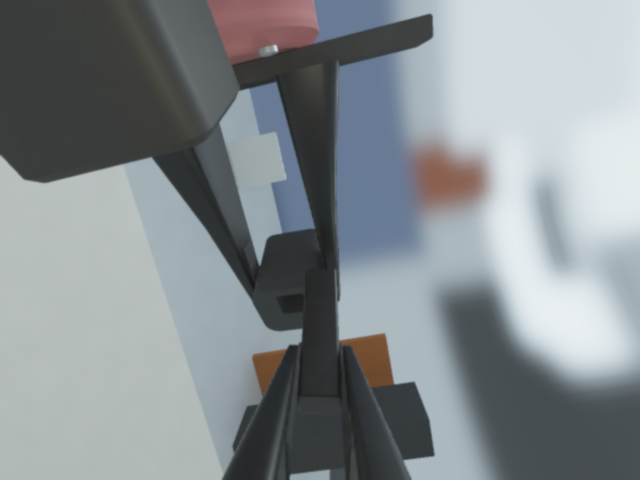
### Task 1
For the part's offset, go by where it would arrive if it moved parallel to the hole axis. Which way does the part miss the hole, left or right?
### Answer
right
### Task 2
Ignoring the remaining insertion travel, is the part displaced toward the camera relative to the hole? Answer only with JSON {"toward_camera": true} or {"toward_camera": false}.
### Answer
{"toward_camera": true}
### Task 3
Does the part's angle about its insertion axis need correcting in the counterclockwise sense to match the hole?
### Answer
Yes.
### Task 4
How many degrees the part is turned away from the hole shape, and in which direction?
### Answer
13° clockwise
